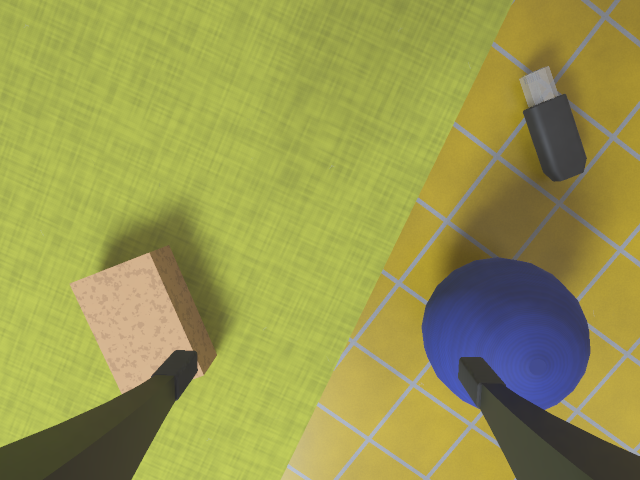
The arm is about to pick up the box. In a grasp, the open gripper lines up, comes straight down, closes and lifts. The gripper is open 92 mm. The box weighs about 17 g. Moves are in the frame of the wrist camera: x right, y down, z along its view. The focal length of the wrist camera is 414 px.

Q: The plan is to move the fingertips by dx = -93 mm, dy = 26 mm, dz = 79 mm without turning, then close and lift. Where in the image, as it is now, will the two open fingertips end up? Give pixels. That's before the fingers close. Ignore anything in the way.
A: (71, 367) and (238, 371)

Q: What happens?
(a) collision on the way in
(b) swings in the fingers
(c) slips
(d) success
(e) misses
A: c

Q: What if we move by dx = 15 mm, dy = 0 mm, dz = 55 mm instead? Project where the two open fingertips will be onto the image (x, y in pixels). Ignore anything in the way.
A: (262, 328) and (451, 332)
